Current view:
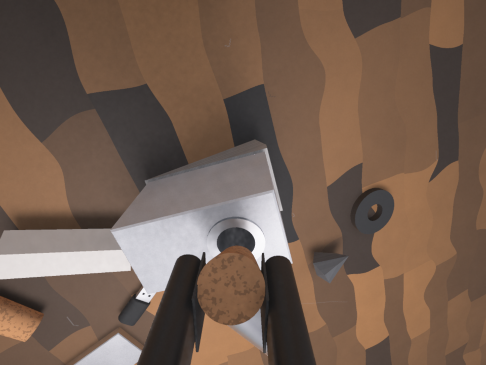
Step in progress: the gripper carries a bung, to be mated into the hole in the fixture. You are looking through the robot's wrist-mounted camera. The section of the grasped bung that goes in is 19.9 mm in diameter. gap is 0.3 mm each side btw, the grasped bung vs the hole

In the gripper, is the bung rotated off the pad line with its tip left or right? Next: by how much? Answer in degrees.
right, 1°

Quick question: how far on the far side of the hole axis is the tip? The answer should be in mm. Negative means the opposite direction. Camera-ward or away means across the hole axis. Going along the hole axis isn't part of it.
0.9

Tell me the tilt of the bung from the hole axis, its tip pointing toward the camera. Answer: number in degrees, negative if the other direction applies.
-34

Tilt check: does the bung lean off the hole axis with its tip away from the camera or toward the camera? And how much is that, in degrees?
away, 34°

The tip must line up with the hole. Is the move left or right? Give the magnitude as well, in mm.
left, 0.9 mm

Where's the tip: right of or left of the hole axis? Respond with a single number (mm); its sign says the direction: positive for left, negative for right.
-0.9
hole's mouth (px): (236, 243)
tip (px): (236, 265)
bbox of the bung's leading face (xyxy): [217, 245, 256, 286]
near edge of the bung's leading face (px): (238, 245)
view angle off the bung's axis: 9°
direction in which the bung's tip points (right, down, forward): [0.02, 0.16, 0.99]
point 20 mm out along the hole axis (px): (234, 270)
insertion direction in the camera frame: [0.01, -0.41, 0.91]
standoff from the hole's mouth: 15.8 mm
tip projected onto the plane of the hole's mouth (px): (237, 244)
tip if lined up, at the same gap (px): (235, 264)
